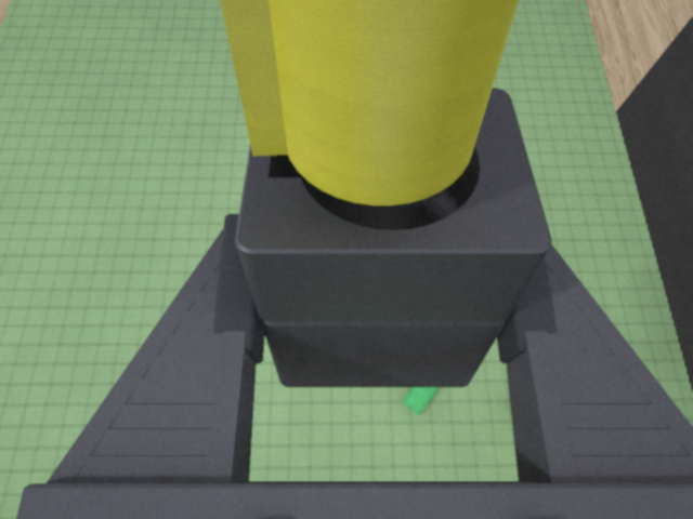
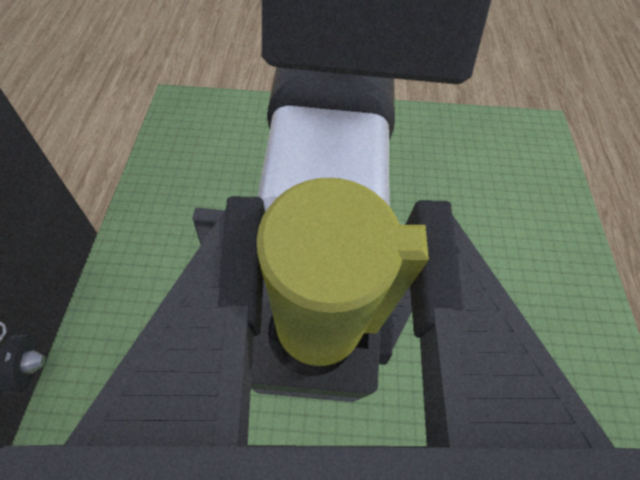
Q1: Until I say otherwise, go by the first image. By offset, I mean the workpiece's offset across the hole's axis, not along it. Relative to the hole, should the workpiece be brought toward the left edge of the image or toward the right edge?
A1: It should be brought toward the right edge.
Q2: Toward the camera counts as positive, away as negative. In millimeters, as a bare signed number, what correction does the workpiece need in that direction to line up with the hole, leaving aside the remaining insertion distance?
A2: -1.8
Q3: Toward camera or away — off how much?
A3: 1.8 mm toward the camera.
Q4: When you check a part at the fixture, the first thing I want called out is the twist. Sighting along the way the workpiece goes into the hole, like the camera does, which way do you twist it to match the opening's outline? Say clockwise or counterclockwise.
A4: clockwise
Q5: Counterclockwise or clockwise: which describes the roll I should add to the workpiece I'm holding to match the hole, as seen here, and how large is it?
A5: Clockwise, 4°.
